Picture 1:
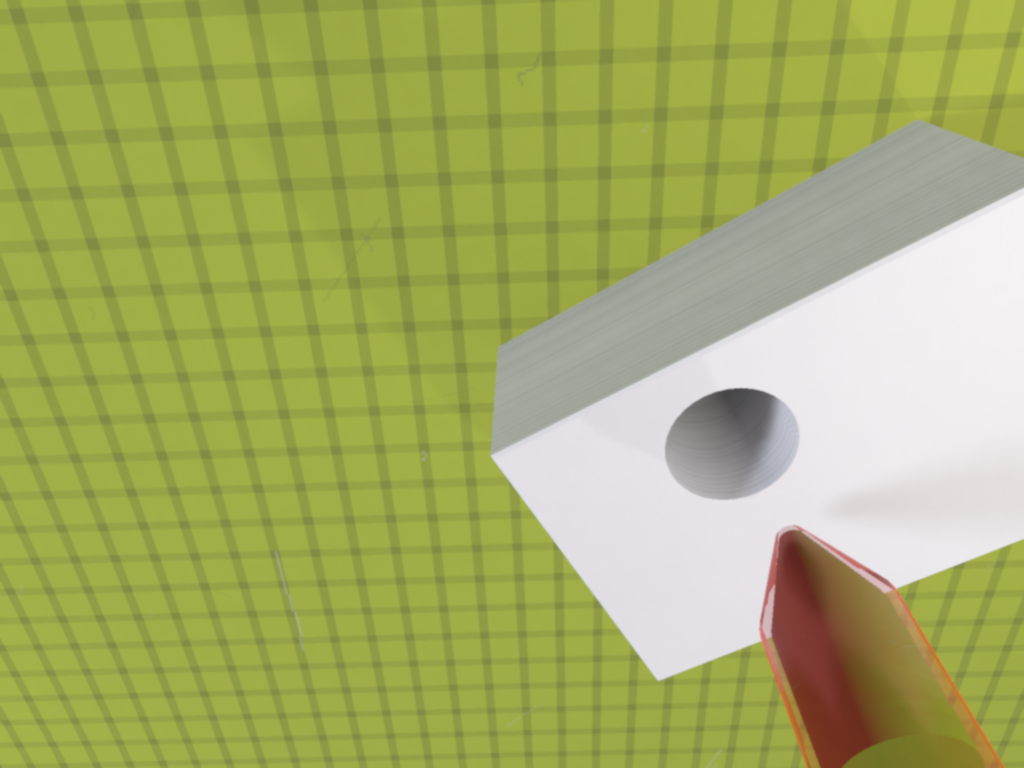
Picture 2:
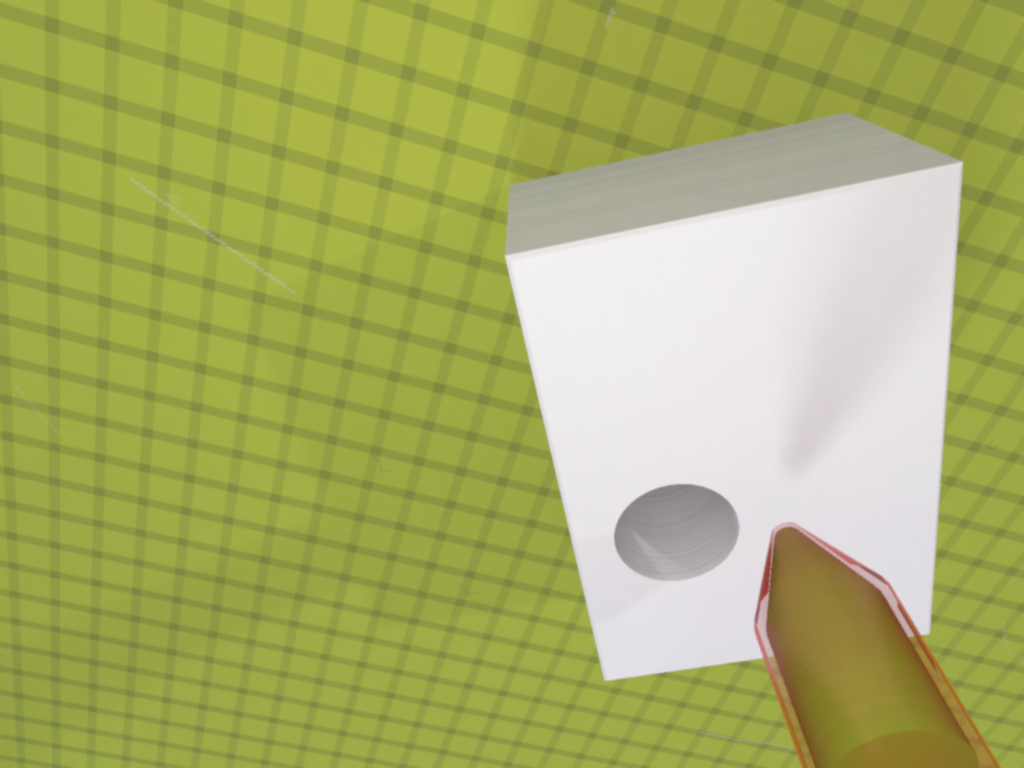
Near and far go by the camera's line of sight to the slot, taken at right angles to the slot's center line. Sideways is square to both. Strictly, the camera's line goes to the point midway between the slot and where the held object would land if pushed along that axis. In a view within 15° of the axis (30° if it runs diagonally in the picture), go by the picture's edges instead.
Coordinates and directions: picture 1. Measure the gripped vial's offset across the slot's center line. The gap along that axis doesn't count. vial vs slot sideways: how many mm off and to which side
3 mm, right
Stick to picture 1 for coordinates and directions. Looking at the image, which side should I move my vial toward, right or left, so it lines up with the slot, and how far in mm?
Left, 3 mm
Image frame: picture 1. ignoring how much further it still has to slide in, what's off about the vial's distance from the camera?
it's too far
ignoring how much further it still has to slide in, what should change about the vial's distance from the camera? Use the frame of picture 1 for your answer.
make it closer
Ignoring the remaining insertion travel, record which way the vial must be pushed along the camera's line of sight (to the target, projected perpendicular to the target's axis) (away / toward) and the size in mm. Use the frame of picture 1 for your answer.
Toward, 20 mm
